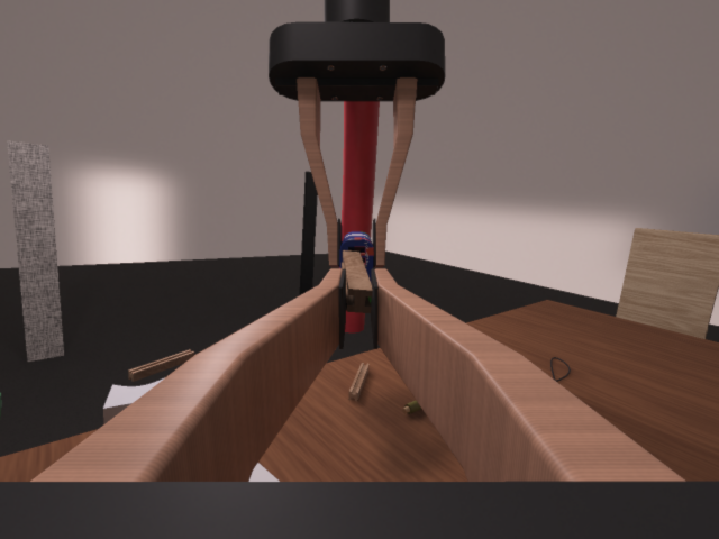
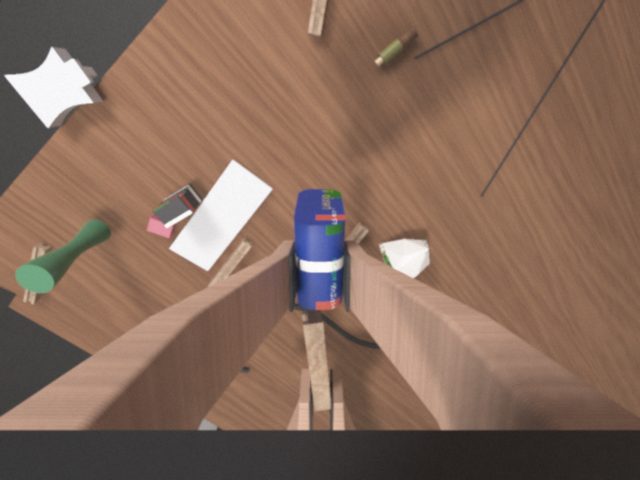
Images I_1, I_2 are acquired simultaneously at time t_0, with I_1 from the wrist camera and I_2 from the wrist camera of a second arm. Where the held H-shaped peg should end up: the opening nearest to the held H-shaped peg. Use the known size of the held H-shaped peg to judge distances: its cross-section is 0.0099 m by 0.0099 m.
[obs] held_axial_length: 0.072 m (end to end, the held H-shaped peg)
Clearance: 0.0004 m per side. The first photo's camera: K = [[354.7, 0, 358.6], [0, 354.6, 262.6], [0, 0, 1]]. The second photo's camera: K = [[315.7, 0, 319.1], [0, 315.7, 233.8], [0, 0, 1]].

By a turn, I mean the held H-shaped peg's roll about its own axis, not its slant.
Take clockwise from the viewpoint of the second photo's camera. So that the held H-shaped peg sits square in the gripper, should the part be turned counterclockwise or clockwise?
clockwise
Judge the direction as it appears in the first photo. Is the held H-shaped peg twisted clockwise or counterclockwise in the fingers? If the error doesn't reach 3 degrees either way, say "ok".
clockwise
